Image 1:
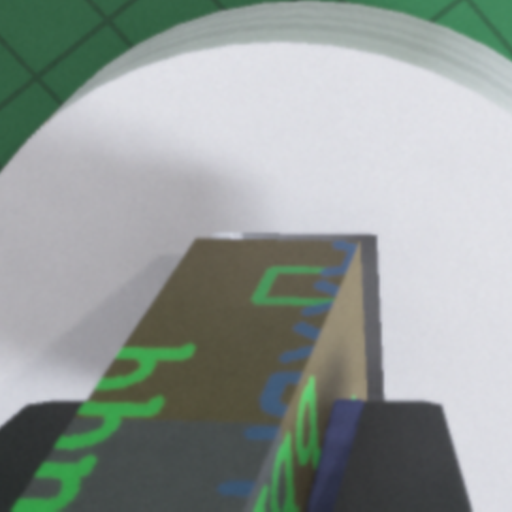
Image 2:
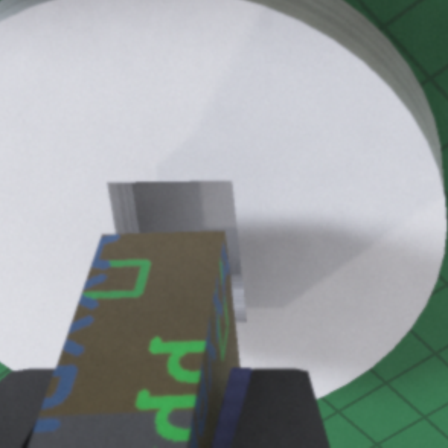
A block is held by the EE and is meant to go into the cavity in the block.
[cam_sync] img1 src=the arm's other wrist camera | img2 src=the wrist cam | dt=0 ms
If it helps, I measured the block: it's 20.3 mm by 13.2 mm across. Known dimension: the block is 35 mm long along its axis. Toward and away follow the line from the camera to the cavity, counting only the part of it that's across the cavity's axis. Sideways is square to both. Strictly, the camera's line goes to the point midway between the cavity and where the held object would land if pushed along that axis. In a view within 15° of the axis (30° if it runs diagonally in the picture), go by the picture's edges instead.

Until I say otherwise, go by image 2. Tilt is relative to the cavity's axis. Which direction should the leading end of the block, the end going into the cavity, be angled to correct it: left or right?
right
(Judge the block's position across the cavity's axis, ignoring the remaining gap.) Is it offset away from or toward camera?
Away
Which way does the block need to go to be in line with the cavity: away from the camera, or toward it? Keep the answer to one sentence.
It needs to go toward the camera.
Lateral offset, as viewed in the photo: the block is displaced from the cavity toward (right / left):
Right
